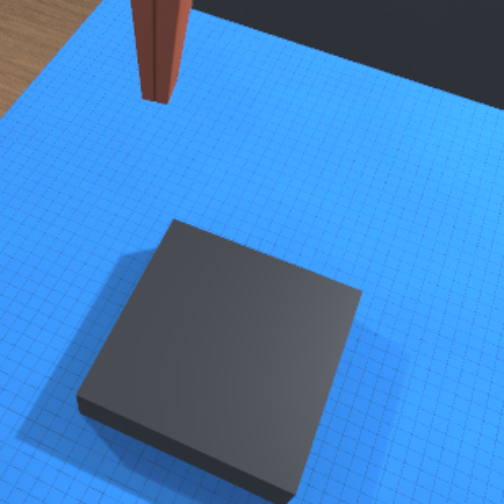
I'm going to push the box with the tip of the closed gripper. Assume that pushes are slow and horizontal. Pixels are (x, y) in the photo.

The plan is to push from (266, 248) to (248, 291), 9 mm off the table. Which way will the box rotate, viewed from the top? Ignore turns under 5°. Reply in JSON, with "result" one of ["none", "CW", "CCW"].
{"result": "none"}

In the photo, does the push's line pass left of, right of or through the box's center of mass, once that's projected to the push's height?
Through it
